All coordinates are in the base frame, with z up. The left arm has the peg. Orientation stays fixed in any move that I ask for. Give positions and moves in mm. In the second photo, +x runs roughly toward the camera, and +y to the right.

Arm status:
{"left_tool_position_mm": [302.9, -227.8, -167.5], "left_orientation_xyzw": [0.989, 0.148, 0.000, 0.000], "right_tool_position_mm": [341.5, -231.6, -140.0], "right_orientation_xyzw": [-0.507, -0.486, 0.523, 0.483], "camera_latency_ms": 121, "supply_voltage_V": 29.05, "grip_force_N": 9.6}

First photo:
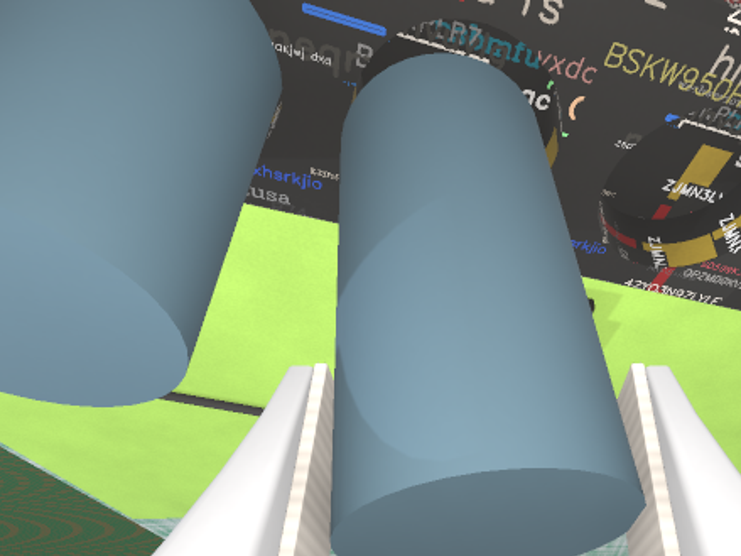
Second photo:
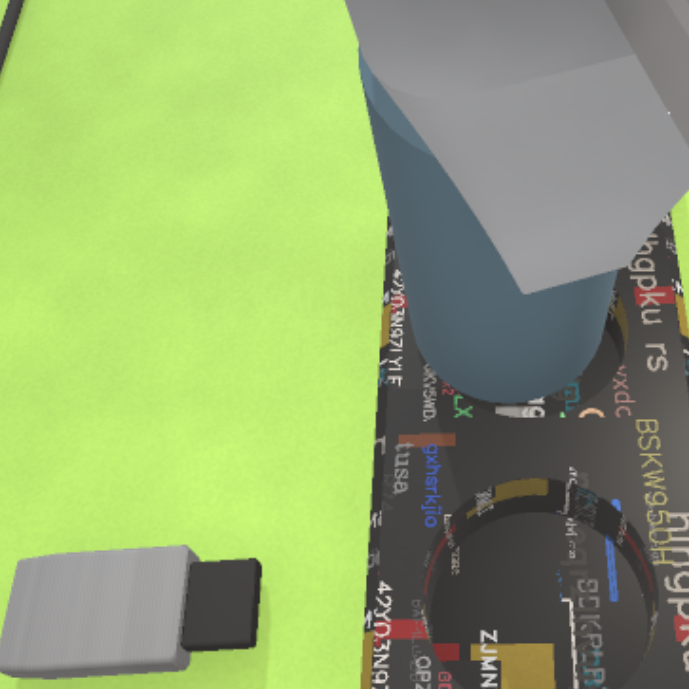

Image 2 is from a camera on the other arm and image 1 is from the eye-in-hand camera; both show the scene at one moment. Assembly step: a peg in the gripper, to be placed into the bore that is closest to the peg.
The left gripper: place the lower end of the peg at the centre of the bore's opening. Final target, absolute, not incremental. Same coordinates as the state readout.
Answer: [304.5, -224.7, -169.4]
